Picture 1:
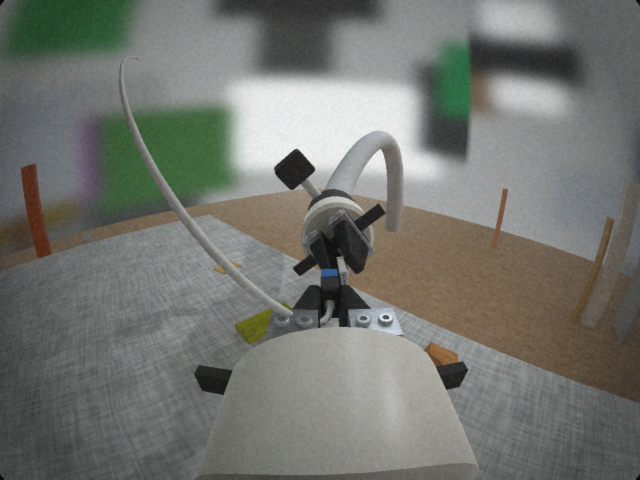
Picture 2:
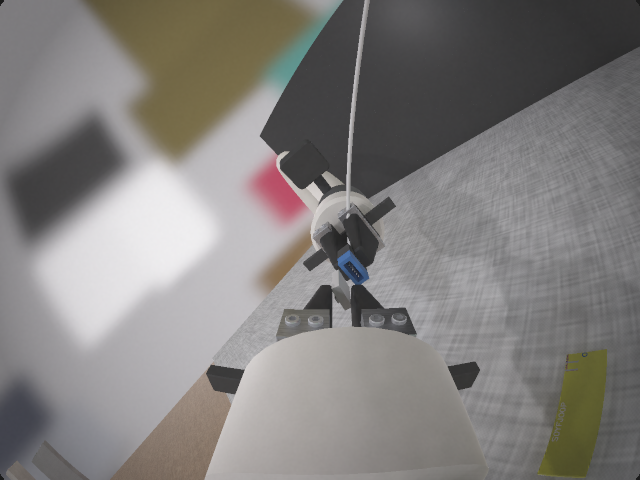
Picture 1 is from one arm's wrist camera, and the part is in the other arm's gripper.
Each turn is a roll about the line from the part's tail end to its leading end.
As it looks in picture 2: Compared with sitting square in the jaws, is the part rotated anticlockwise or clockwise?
Anticlockwise
